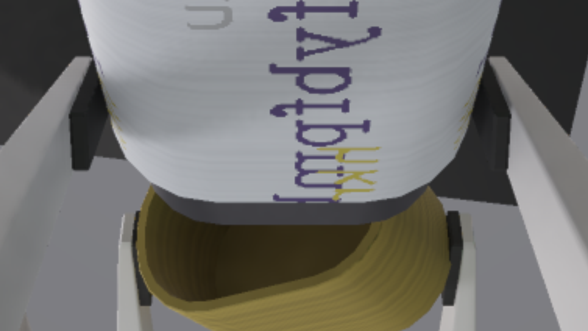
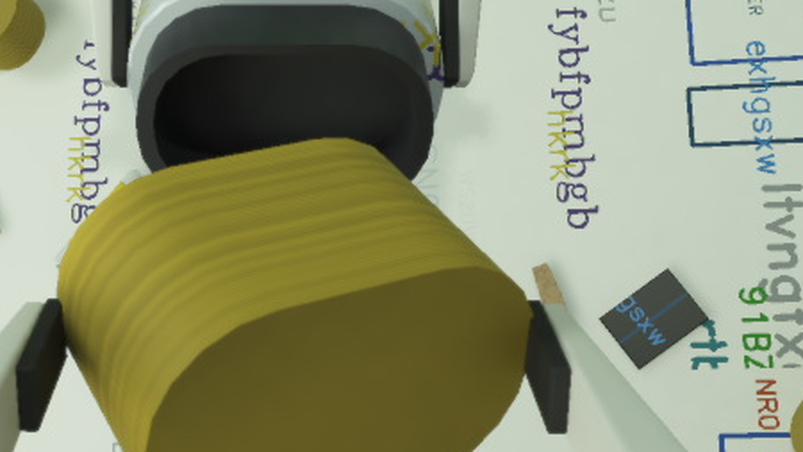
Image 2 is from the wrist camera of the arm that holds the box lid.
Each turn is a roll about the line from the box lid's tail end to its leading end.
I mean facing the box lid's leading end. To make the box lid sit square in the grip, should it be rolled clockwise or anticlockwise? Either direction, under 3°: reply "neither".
clockwise
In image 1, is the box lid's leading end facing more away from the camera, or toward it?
toward
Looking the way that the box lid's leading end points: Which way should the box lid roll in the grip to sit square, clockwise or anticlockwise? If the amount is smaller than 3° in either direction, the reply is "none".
anticlockwise
